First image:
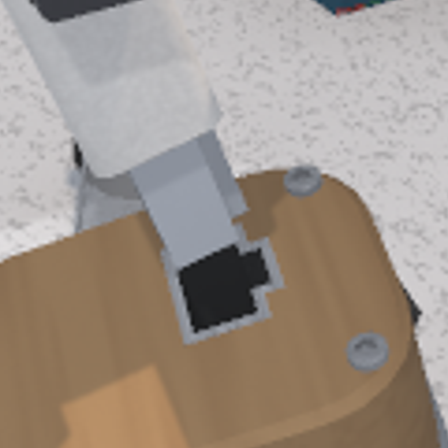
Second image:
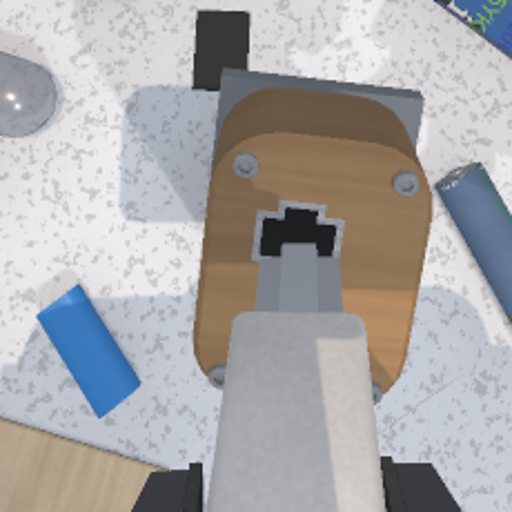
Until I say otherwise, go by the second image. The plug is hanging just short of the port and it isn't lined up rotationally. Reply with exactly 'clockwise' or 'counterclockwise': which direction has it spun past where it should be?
counterclockwise

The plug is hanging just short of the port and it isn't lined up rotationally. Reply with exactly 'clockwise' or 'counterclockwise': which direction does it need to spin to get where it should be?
clockwise

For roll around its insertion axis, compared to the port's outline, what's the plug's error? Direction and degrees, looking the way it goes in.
Counterclockwise 8°

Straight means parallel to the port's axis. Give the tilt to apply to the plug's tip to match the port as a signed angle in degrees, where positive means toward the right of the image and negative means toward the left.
-2°

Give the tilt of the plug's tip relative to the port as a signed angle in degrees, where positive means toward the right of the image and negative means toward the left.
+2°
